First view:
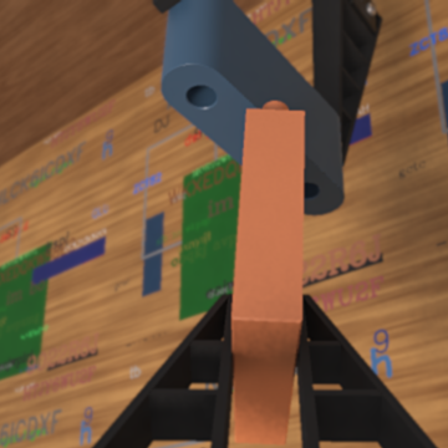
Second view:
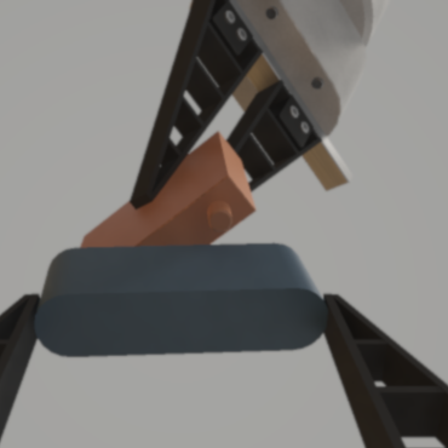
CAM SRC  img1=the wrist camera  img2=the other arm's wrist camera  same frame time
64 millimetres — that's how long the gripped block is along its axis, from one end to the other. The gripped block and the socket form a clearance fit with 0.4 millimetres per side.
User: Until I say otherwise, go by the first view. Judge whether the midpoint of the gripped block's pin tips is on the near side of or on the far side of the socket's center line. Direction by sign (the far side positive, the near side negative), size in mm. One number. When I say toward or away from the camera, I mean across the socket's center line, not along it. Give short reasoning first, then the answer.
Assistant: The first view: leading end at (272, 174), socket at (258, 148)
The second view: leading end at (154, 270), socket at (179, 274)
Let g be the gap along the axis, d the offset away from the first view's camera, and s the offset to the right in the first view
s ≈ 3.6 mm
In the first view it looks 6.7 mm out along the axis: 0.75 g + 0.66 d - 0.01 s = 6.7
In the second view it looks -6.5 mm across the axis (right is positive): -0.87 d - 0.49 s = -6.5
Solving: g = 4.2 mm, d = 5.4 mm
So: 5.4

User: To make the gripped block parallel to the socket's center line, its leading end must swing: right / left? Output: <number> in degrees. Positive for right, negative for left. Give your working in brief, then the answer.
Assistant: Leading end at (272, 174)
50 mm back along its center line: (265, 337)
If it were straight, that would be at (272, 343)
The difference has a component of 7.3 px left
At about 4.34 px/mm, that's 7.3 / 4.34 = 1.7 mm
Its rear end leans asin(1.7 / 50) = 2° that way, so its leading end points right
So: -2

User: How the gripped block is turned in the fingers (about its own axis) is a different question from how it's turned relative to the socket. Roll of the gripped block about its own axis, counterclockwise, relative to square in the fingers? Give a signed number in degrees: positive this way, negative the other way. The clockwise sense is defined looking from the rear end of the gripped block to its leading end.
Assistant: -1

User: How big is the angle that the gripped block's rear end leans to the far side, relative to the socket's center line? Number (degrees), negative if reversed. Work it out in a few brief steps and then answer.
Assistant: If it were straight, the gripped block would be seen about 50° from end-on
It's seen about 47° from end-on
Its rear end leans 50 - 47 = 3° to the near side, so its leading end points to the far side
So: -3

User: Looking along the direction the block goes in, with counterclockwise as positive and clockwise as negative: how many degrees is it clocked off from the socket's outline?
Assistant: -39°

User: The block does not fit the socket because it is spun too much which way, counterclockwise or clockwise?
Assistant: clockwise
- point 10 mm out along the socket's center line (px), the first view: (258, 178)
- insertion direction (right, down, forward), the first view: [0.01, -0.87, 0.48]
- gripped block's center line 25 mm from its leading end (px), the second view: (157, 237)
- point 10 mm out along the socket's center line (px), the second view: (177, 260)
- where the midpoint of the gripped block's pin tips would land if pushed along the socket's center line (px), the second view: (155, 276)
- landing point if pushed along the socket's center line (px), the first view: (272, 162)

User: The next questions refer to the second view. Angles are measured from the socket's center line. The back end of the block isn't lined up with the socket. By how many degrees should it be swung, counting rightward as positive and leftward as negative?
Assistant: -4°
